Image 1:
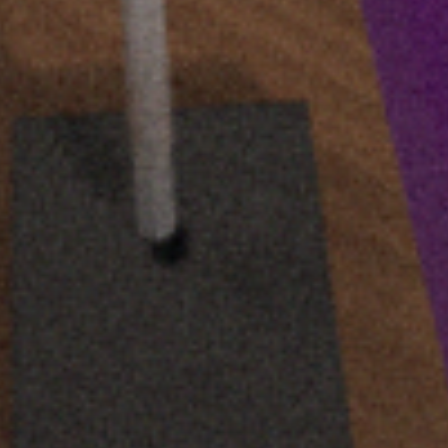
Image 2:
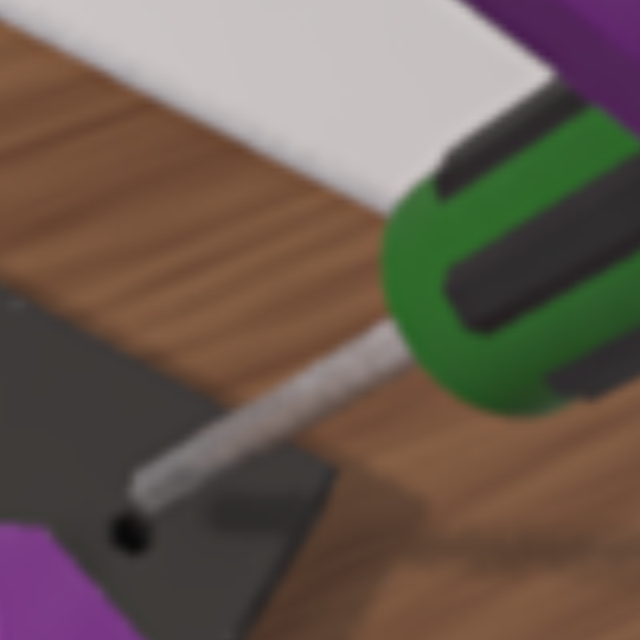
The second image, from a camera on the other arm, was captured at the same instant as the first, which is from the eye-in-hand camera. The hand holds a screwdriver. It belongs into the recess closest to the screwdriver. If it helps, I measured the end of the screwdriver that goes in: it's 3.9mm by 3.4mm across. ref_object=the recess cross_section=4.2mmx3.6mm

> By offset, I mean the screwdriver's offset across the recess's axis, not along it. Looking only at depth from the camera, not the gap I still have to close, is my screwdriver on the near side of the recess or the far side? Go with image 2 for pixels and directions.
It's on the far side.

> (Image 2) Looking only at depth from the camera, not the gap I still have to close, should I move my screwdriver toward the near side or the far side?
Toward the near side.

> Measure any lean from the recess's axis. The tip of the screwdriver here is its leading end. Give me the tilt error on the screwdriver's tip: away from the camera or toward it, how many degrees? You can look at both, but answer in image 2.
Away from the camera, 5°

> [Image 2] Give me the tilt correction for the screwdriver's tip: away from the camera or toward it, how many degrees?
Toward the camera, 5°

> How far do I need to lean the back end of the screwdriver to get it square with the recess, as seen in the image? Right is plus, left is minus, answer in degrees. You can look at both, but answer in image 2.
-22°

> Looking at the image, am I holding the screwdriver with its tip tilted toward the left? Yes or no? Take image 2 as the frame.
Yes
